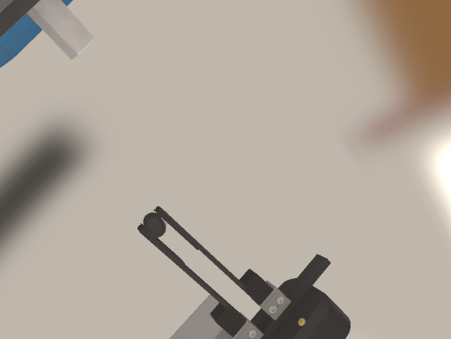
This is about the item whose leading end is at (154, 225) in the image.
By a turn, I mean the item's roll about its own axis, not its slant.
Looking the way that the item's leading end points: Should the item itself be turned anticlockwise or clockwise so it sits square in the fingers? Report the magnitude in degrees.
Clockwise, 16°
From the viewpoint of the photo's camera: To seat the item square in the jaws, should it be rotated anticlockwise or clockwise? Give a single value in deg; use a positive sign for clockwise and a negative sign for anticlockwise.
-16
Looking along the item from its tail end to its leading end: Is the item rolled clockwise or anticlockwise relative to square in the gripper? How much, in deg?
Anticlockwise, 16°
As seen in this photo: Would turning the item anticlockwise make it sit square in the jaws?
Yes
